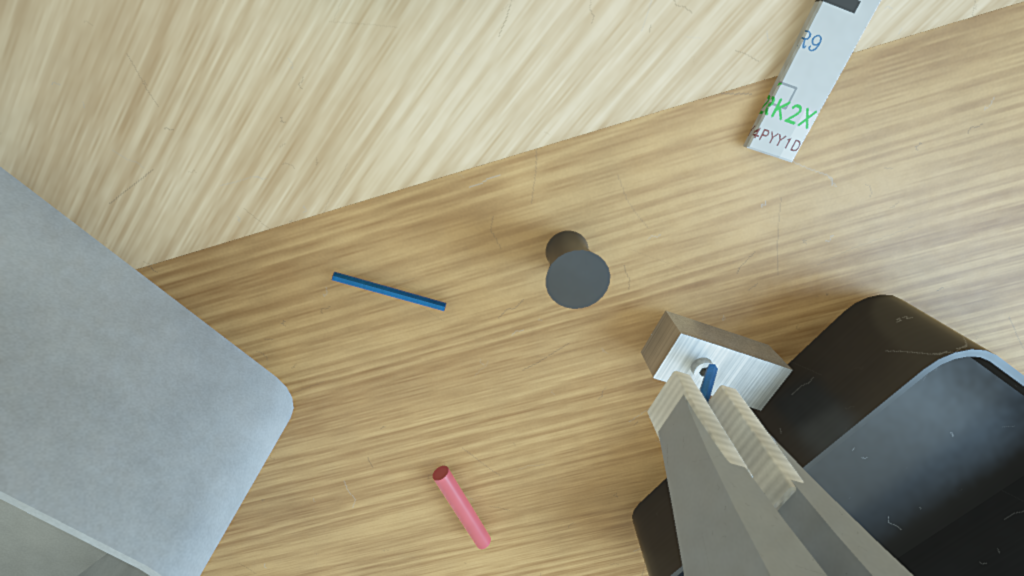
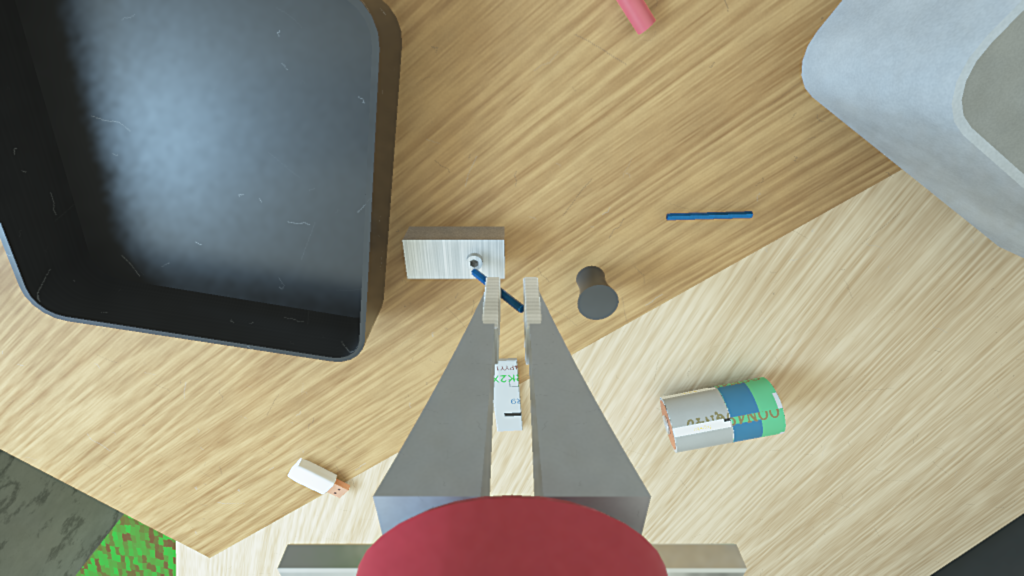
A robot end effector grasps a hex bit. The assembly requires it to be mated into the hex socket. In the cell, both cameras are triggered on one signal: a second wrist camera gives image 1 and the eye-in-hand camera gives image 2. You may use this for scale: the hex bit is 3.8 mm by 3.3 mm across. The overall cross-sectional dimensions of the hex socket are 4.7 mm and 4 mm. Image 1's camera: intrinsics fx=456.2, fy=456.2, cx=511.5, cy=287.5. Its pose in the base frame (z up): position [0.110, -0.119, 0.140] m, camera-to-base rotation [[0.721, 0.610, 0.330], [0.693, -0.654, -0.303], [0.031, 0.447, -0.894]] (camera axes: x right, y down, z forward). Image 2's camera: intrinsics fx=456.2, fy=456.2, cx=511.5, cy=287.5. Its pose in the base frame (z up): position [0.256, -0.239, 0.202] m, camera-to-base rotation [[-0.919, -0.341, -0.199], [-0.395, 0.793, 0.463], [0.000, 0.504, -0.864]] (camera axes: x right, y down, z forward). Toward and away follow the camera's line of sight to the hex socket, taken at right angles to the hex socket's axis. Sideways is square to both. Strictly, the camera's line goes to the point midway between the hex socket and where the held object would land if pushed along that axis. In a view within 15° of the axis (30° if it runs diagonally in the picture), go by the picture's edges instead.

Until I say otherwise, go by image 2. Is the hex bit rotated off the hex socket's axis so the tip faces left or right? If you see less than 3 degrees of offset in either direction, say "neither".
left
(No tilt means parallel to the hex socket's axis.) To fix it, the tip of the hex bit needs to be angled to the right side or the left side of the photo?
It needs to be angled to the right side.
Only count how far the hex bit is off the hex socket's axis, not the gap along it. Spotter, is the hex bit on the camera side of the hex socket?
No
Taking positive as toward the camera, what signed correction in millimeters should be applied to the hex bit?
+3.3 mm
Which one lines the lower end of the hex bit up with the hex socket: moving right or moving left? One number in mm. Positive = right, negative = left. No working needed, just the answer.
-0.6
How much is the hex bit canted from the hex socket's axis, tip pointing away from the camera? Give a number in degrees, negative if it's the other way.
8
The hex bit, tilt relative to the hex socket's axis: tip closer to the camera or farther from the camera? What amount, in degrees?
farther, 8 degrees
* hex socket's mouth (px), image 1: (705, 371)
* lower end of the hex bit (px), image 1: (712, 367)
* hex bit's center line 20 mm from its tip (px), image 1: (705, 392)
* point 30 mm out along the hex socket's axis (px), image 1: (745, 432)
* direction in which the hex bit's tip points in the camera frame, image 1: [0.49, -0.24, 0.84]
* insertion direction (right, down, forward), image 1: [-0.03, -0.45, 0.89]
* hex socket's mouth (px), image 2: (474, 263)
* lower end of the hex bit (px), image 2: (474, 271)
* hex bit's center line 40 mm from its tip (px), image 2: (520, 307)
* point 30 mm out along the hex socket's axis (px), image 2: (468, 296)
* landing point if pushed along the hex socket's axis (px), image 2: (474, 269)
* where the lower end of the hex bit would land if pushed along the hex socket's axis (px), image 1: (710, 364)
